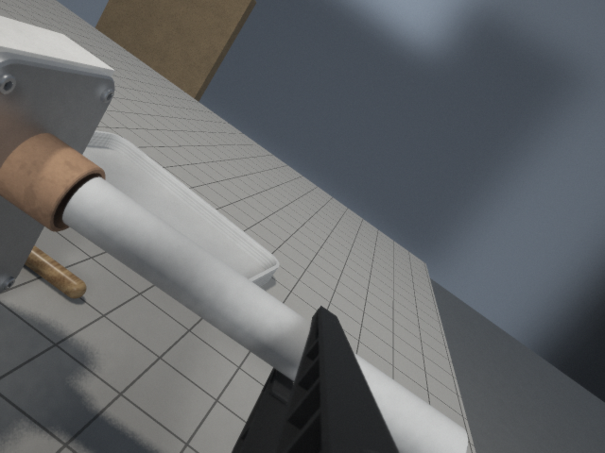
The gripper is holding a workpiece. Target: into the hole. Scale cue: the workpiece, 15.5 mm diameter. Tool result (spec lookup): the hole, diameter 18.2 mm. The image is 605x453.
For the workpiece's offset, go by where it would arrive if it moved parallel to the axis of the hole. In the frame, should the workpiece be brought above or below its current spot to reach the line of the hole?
Below

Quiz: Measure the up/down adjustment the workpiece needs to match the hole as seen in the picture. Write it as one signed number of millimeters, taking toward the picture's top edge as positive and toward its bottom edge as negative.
-0.7 mm

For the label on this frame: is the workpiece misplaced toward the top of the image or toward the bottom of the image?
Top
